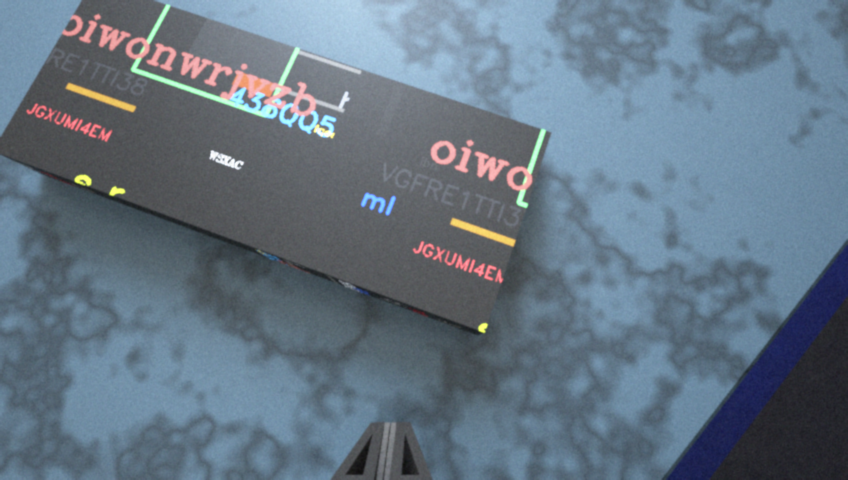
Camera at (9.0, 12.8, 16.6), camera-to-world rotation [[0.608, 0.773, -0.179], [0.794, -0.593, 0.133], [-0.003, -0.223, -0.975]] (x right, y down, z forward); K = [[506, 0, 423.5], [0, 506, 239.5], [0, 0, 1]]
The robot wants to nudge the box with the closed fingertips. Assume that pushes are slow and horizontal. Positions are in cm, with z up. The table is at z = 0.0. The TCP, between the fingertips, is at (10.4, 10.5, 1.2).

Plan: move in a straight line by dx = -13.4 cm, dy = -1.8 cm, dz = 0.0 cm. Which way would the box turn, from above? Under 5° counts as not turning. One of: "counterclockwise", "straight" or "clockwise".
clockwise
